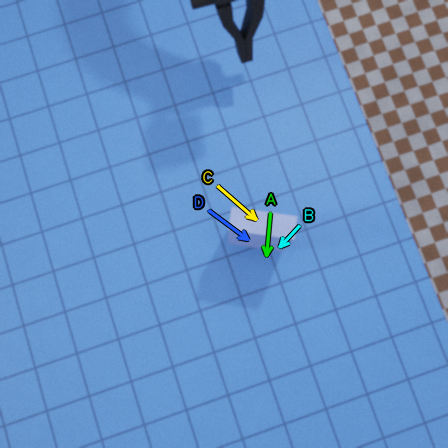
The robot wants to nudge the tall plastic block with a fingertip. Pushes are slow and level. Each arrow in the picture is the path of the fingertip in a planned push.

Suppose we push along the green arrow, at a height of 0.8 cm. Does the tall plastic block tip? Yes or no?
No
